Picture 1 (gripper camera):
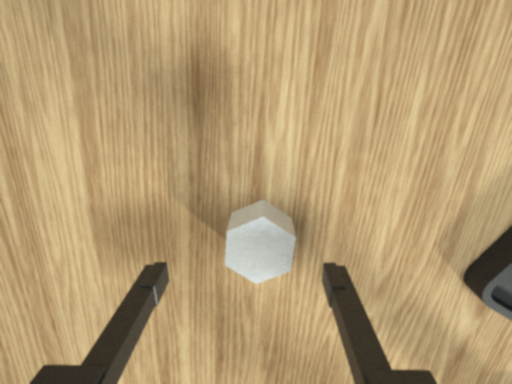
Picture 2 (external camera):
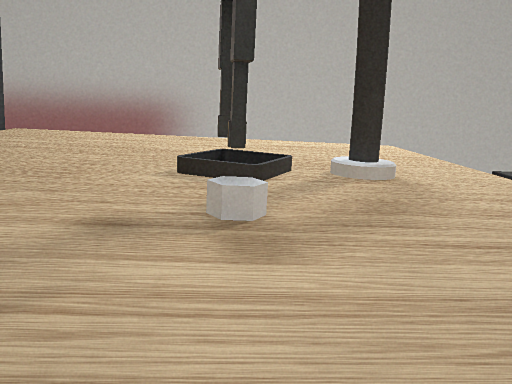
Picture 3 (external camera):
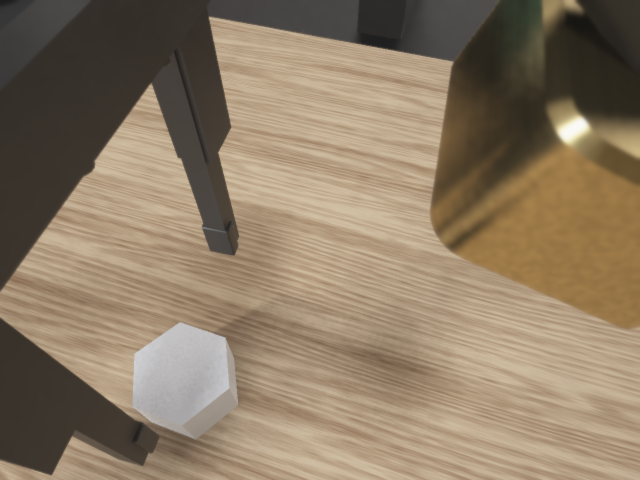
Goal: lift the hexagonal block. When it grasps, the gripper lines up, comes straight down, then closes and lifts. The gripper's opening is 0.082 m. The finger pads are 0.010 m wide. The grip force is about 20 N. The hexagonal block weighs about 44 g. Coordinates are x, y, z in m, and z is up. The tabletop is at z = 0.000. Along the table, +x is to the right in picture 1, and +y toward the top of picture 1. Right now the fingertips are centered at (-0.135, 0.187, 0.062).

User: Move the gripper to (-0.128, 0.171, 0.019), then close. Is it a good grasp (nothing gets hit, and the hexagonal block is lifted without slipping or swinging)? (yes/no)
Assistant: yes

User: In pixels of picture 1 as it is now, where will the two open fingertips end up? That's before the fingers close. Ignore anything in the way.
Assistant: (201, 252) and (319, 253)

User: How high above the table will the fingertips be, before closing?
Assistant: 0.019 m

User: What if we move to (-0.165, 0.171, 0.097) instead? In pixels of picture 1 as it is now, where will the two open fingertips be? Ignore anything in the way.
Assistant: (81, 349) and (266, 352)

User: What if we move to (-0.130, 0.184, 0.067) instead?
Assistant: (176, 281) and (333, 282)

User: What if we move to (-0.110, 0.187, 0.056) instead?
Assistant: (216, 264) and (365, 265)

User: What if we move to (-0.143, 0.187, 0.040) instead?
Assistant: (167, 248) and (302, 249)
